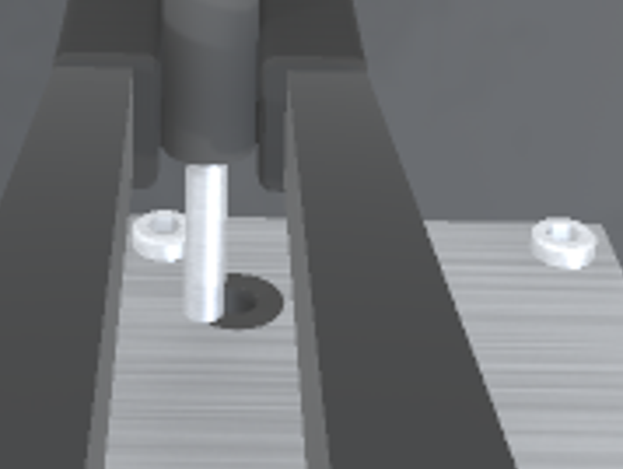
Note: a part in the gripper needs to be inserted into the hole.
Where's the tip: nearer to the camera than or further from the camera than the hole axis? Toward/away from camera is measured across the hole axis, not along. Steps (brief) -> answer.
Tip at (203, 315), hole at (235, 301)
Gap along the axis ≈ 1.8 mm
Pushed straight in, it lands at (203, 332)
Its miss has a component of 32.0 px nearer to the camera
Scale that way ≈ 5.91 px/mm
Offset = 32.0 / 5.91 = 5.4 mm
Final answer: Nearer
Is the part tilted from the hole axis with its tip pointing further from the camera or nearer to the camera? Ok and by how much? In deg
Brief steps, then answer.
If it were straight, the part would be seen about 57° from end-on
It's seen about 58° from end-on
Its rear end leans 58 - 57 = 1° further from the camera, so its tip points nearer to the camera
Final answer: 1 deg nearer
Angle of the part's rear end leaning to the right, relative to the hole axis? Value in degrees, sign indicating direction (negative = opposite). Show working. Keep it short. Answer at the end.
Tip at (203, 315)
30 mm back along its center line: (210, 24)
If it were straight, that would be at (210, 25)
The difference has a component of 0.7 px to the right
At about 10.6 px/mm, that's 0.7 / 10.6 = 0.1 mm
Its rear end leans asin(0.1 / 30) = 0° that way
Final answer: 0
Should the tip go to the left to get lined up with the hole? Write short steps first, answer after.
Tip at (203, 315), hole at (235, 301)
Gap along the axis ≈ 1.8 mm
Pushed straight in, it lands at (203, 332)
Its miss has a component of 32.0 px to the left
Scale that way ≈ 10.07 px/mm
Offset = 32.0 / 10.07 = 3.2 mm
Final answer: No
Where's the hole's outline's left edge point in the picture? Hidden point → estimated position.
(213, 300)
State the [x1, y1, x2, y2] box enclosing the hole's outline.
[213, 288, 257, 314]
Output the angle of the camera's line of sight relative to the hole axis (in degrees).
58
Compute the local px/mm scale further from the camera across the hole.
5.7
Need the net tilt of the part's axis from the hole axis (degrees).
0
